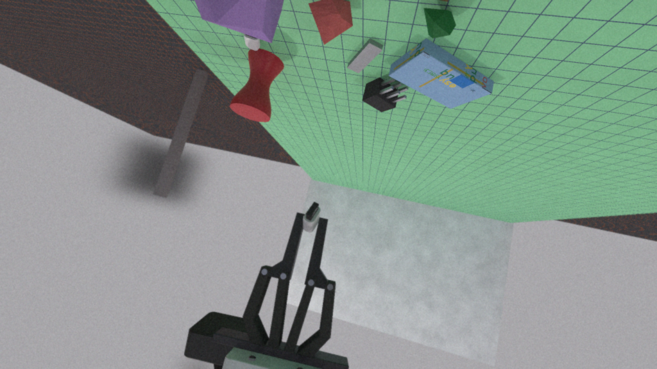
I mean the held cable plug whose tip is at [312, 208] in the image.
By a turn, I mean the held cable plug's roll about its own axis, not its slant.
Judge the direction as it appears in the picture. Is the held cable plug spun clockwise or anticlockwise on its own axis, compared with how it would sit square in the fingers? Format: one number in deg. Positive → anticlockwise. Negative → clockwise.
-16
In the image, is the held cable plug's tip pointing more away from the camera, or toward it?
Toward
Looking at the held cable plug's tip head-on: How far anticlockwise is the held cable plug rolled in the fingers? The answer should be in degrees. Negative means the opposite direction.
-16
